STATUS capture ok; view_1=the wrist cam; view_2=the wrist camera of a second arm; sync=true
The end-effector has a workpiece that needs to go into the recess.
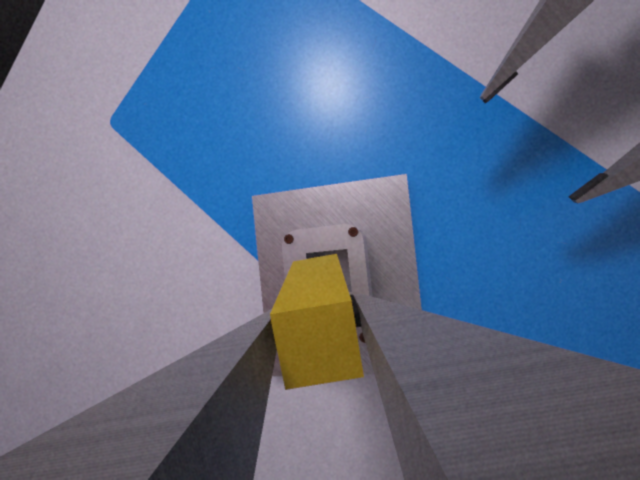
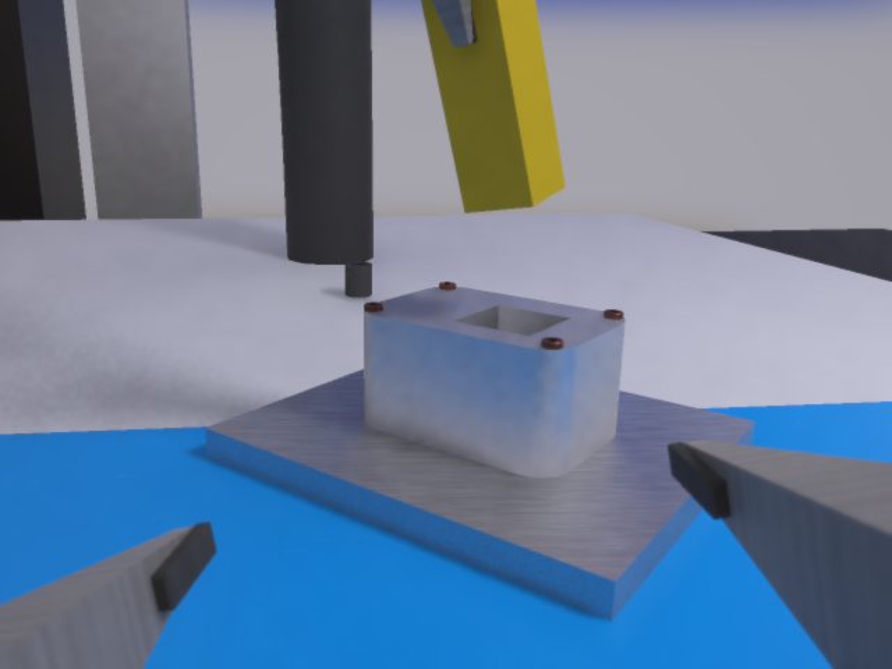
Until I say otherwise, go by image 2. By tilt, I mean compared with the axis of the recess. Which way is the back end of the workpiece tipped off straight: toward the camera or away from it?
The back end is tipped toward the camera.
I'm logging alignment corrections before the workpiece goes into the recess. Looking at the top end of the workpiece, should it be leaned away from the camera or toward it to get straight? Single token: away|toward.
away
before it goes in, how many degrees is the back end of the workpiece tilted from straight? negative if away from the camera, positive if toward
+5°
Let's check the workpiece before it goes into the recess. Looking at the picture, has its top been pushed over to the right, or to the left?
Left
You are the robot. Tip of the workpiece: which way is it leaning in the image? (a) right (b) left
a
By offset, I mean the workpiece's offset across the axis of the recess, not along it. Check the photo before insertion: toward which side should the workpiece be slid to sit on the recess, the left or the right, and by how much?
The right, 0.8 mm
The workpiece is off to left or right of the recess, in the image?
Left
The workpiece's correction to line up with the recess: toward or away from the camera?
Away
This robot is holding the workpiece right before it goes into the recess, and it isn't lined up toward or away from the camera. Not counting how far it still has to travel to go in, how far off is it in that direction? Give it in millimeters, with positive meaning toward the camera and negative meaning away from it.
+1.2 mm
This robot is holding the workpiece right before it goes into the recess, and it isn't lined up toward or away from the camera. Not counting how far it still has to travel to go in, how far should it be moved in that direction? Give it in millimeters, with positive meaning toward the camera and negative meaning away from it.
-1.2 mm
